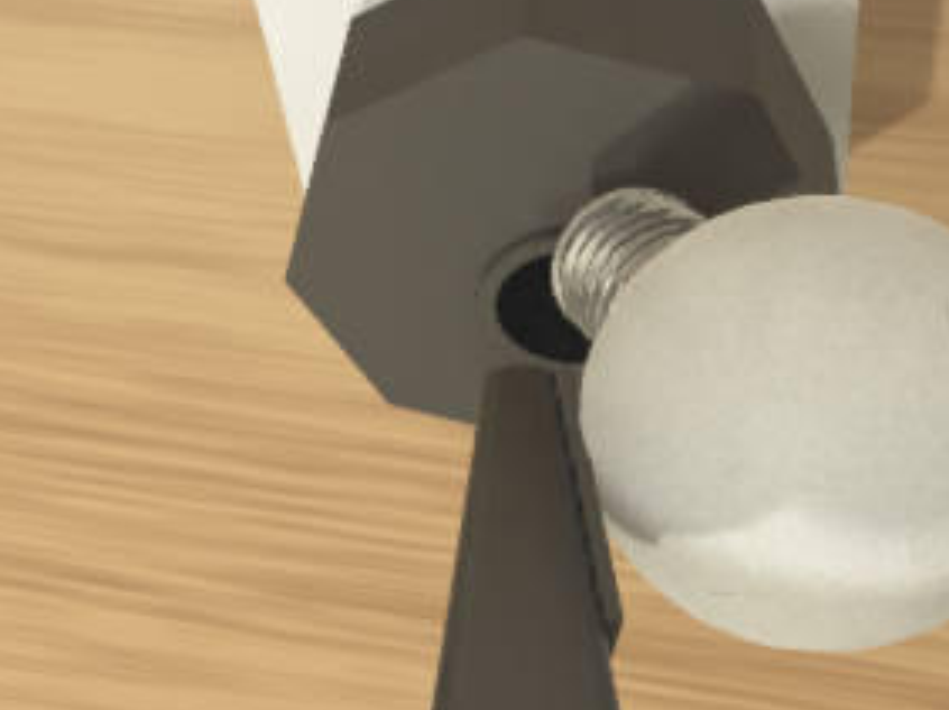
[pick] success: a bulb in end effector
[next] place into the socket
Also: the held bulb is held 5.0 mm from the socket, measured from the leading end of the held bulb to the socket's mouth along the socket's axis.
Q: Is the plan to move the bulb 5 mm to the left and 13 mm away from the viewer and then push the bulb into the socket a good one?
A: No. Tilt the bulb's tail end 23° to the left and 21° away from the viewer, pivoting on its leading end. Then make that move, and guide it straight in.
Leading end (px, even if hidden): (623,258)
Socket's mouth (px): (573,309)
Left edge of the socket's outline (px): (495,306)
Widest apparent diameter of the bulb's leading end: 148 px
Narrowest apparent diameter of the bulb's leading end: 123 px
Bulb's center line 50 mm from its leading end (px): (884,488)
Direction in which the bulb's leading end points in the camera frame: [-0.17, -0.43, 0.89]
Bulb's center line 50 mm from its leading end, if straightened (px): (607,656)
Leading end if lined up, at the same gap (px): (571,340)
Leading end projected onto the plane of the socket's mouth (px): (624,227)
